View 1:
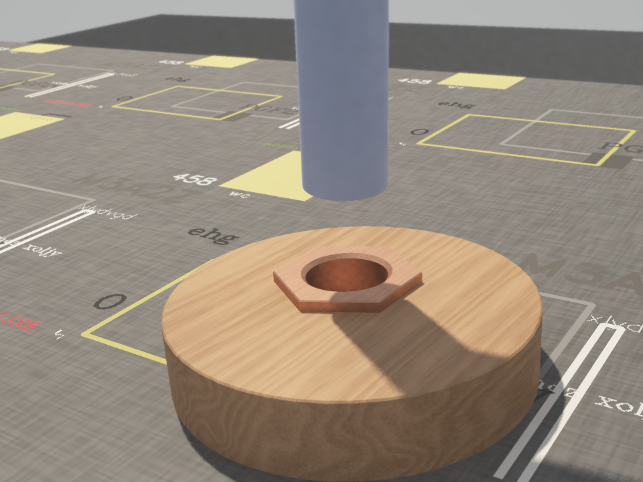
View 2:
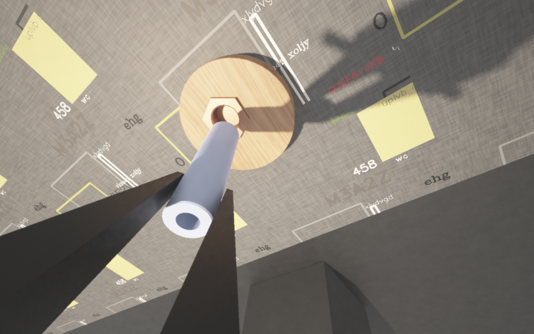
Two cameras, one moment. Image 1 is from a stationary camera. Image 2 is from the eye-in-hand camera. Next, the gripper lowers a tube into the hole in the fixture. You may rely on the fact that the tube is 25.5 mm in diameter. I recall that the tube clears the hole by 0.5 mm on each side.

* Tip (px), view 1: (345, 183)
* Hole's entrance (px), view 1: (346, 271)
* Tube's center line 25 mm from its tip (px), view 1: (343, 102)
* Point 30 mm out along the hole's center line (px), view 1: (342, 182)
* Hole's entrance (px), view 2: (225, 119)
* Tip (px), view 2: (224, 135)
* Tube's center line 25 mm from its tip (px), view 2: (218, 148)
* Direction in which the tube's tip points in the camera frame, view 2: [0.02, -0.54, 0.84]
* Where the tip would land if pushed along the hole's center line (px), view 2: (232, 121)
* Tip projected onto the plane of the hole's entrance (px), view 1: (349, 281)

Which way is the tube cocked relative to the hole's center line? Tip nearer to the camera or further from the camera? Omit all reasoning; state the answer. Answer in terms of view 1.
Further

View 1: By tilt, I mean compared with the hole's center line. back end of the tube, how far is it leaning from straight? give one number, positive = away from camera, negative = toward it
-4°

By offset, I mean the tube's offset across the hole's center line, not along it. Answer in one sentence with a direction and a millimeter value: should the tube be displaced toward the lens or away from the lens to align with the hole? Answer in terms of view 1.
It should be displaced 7.6 mm away from the lens.
